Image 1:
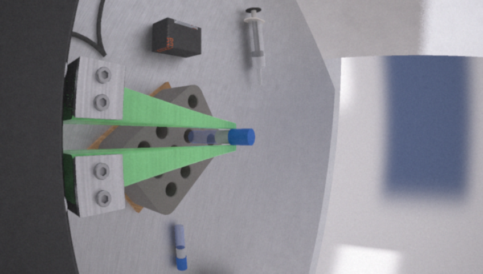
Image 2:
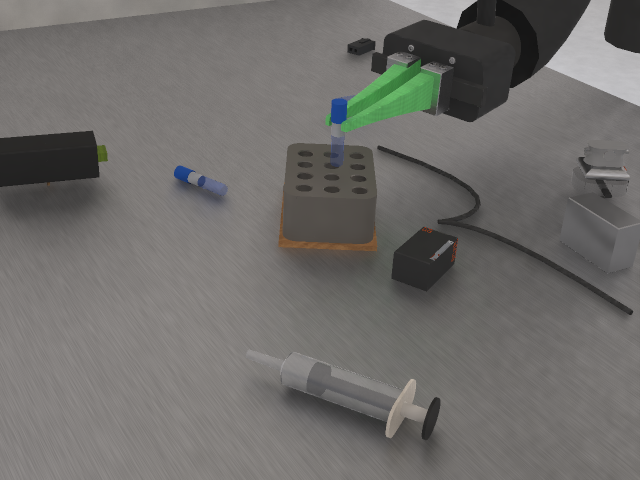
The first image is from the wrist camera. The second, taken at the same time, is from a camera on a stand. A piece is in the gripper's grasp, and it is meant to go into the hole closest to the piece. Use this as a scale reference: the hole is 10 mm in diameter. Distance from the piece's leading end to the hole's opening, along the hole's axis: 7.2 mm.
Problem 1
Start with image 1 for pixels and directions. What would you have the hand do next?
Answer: Tilt the piece's rear end 4° closer to the camera, pivoting on its leading end. Shift the piece 5.1 mm farther from the camera. Then slide it straight in.
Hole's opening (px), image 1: (189, 136)
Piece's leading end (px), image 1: (191, 136)
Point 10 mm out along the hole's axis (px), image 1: (200, 136)
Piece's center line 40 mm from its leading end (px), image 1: (245, 137)
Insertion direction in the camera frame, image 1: [-0.84, -0.03, 0.54]
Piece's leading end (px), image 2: (336, 164)
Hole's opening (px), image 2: (331, 176)
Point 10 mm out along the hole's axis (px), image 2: (332, 162)
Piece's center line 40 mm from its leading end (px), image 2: (339, 107)
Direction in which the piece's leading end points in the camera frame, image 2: [-0.03, 0.83, 0.56]
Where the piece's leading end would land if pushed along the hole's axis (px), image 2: (336, 174)
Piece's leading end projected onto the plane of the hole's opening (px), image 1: (184, 136)
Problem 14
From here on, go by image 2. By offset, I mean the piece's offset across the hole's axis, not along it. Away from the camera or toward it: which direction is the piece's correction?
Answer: Toward the camera.
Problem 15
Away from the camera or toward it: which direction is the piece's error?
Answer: Away from the camera.
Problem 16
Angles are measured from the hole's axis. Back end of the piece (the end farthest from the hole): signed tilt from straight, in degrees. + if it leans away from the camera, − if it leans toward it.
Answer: -4°
